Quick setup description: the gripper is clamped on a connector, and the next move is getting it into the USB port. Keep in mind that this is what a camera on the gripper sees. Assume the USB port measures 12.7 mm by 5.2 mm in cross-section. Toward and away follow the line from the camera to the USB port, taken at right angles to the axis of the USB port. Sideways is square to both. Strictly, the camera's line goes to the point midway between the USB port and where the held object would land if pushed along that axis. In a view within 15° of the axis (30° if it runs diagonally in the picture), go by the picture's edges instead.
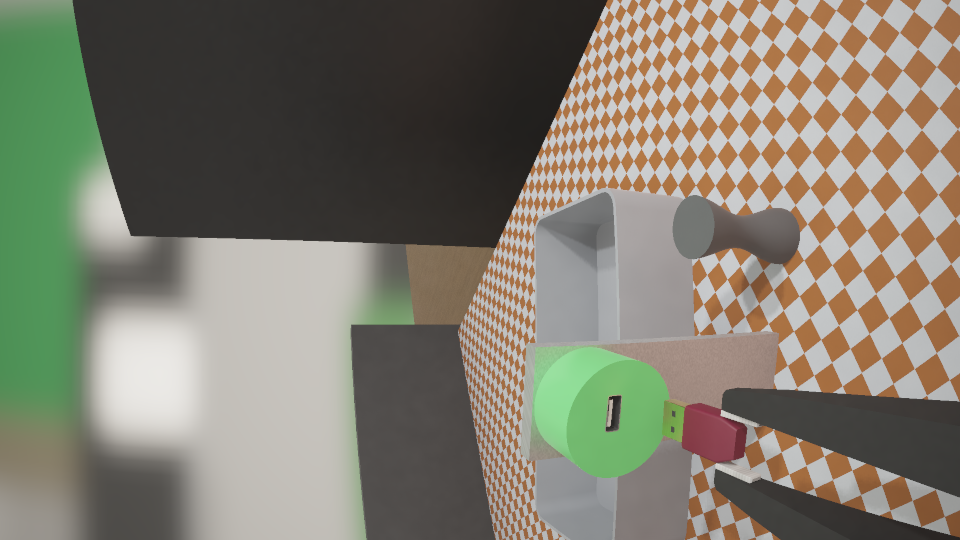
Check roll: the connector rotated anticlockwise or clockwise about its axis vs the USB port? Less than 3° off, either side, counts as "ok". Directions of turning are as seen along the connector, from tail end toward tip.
ok

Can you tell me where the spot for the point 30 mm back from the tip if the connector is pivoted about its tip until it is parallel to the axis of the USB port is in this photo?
x=729, y=443

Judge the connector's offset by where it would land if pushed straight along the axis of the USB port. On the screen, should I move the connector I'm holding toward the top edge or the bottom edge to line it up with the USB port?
bottom

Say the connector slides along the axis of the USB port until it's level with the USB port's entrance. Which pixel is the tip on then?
x=644, y=406

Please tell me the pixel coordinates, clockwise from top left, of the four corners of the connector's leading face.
x=663, y=400, x=674, y=398, x=671, y=432, x=661, y=434

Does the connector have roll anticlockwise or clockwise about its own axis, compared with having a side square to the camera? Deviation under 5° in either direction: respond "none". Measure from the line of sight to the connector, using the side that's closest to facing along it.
anticlockwise

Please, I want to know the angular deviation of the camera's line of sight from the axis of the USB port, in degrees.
37°

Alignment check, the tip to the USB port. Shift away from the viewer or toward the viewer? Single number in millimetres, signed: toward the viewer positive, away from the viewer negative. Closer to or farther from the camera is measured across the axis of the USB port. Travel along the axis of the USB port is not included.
11.4

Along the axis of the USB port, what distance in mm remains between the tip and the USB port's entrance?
13.3 mm

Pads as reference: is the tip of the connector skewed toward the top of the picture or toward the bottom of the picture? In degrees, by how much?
0°

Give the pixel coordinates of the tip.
x=667, y=416

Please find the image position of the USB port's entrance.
x=613, y=413

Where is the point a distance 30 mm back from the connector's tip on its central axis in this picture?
x=730, y=439
